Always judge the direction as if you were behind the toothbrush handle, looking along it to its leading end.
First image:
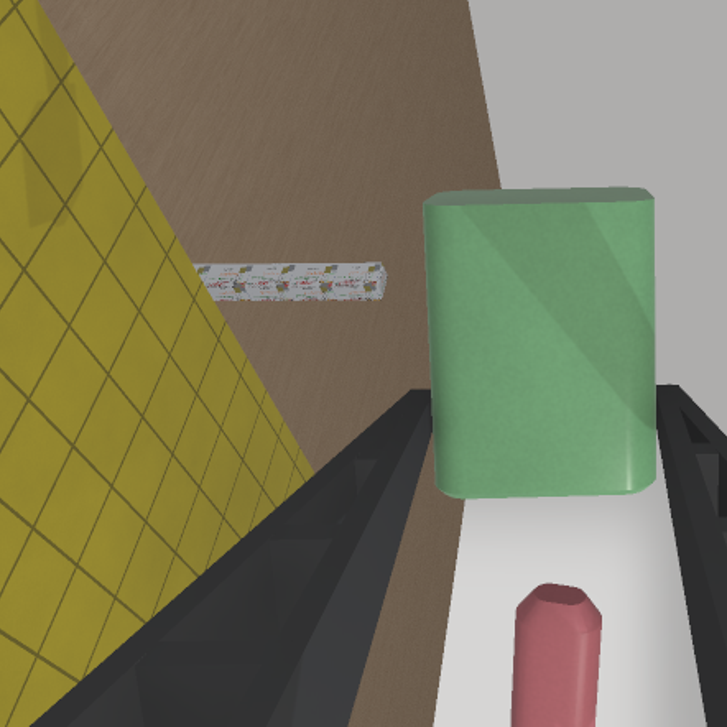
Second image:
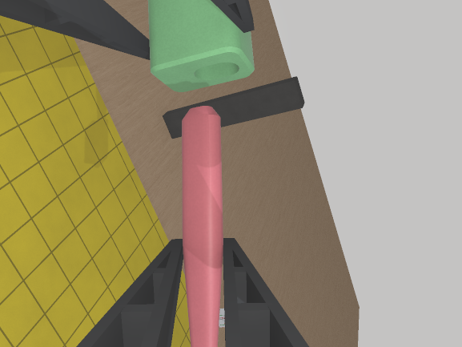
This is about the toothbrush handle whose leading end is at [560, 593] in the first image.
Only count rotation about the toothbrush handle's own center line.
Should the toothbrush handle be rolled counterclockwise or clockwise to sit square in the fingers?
Clockwise
